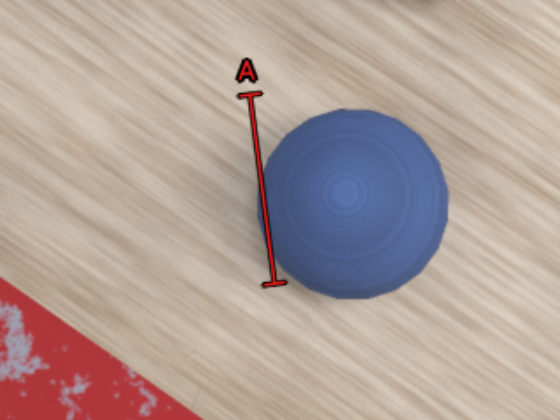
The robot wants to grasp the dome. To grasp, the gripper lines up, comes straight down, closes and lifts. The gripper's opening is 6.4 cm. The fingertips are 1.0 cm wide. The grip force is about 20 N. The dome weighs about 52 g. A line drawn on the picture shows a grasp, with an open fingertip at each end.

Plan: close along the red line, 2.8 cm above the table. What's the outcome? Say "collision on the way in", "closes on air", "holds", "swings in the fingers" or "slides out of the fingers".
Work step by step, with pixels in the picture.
Open fingertips: [249, 94] and [274, 283]
Way in: clear.
Between the pads: nothing. They close 0.2 cm short of it.
Answer: closes on air
